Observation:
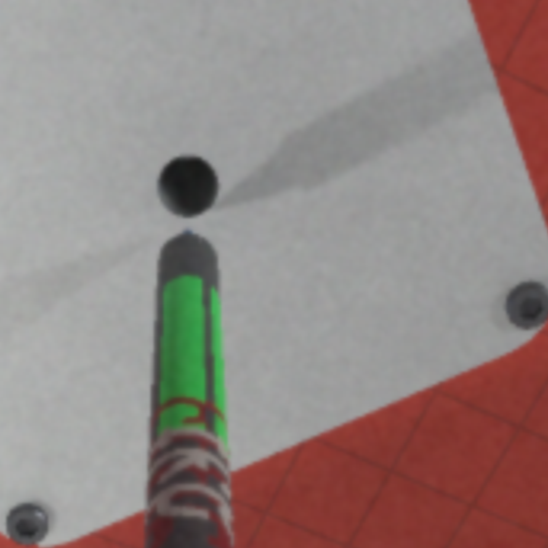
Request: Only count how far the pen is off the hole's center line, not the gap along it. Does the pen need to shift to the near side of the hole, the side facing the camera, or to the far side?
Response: near
